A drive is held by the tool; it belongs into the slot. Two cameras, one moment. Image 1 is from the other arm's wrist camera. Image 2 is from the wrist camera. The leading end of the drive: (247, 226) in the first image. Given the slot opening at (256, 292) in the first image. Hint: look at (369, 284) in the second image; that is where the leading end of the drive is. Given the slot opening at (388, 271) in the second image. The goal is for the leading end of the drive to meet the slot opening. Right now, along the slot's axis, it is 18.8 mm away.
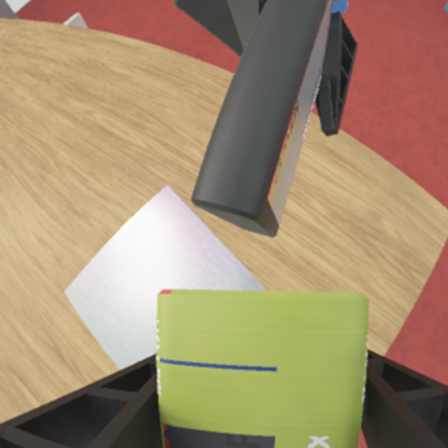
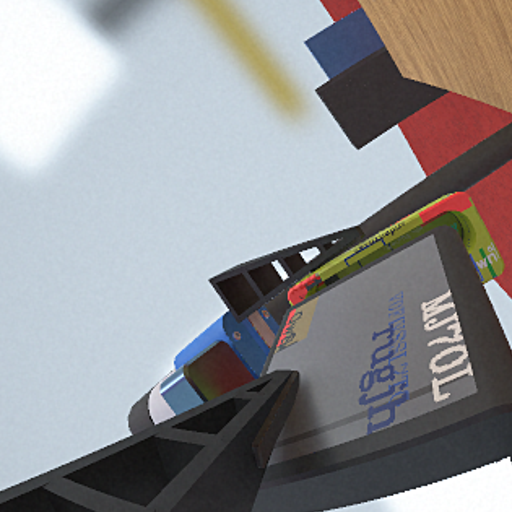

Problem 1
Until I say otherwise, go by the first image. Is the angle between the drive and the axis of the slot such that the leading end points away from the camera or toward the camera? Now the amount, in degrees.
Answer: away, 11°

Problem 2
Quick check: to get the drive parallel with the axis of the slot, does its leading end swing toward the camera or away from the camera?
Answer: toward

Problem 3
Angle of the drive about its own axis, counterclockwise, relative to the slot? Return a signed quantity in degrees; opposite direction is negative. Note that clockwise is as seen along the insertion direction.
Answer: 1

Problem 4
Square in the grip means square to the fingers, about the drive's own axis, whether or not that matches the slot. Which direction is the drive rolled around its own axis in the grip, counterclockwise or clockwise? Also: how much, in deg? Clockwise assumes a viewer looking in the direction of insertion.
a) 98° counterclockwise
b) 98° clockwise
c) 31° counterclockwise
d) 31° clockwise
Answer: c

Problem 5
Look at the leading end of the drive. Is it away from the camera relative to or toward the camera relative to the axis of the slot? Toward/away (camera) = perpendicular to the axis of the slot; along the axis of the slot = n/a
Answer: toward

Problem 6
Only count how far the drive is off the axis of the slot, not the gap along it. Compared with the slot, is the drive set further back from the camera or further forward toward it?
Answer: Further forward

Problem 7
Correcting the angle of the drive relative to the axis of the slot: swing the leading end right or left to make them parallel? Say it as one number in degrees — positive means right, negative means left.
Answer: 14

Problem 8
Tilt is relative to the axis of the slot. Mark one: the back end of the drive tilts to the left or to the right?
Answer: right
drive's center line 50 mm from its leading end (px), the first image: (291, 81)
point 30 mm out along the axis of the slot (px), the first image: (258, 197)
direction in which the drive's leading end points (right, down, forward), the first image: [-0.27, 0.96, 0.10]
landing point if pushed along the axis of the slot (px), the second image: (371, 274)
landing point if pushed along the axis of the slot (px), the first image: (245, 292)
